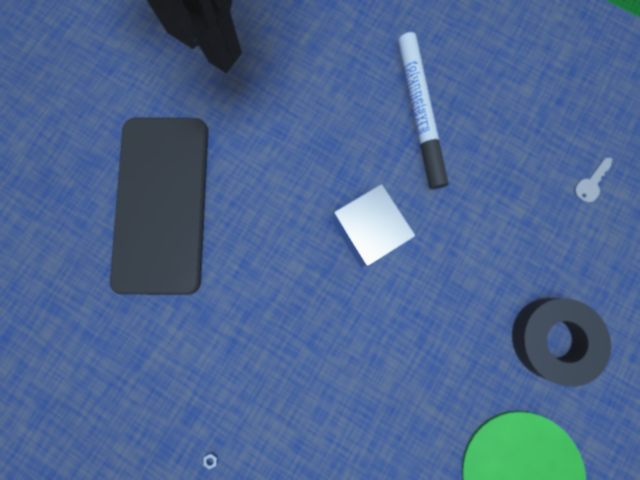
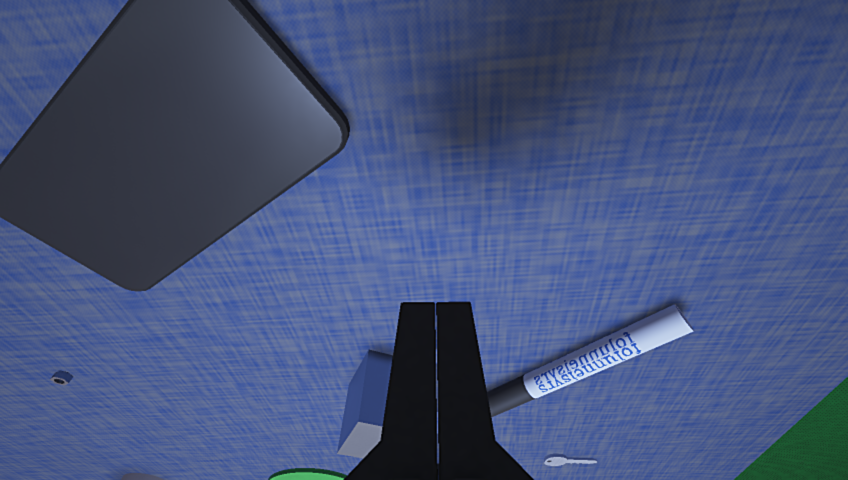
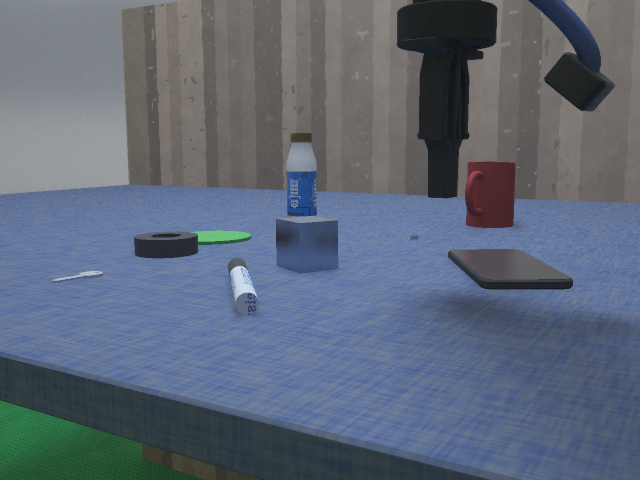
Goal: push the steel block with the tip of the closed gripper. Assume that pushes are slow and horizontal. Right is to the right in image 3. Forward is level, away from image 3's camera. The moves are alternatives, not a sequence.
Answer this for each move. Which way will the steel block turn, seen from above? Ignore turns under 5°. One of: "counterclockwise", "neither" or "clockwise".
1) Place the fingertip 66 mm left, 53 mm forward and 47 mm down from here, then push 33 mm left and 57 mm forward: counterclockwise
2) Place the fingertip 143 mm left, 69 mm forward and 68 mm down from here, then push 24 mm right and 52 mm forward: clockwise
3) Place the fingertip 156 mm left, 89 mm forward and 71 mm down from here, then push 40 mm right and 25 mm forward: clockwise
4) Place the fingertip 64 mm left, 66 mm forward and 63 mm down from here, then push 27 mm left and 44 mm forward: counterclockwise
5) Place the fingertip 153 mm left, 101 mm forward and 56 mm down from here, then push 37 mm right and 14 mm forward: clockwise
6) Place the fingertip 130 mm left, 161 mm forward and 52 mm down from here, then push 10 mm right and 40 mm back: counterclockwise
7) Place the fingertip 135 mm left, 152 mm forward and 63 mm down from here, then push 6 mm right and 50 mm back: counterclockwise
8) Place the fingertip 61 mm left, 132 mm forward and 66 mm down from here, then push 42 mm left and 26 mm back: clockwise
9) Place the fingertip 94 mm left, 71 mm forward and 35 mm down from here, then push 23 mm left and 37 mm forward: clockwise
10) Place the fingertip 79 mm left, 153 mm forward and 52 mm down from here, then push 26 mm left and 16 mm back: counterclockwise
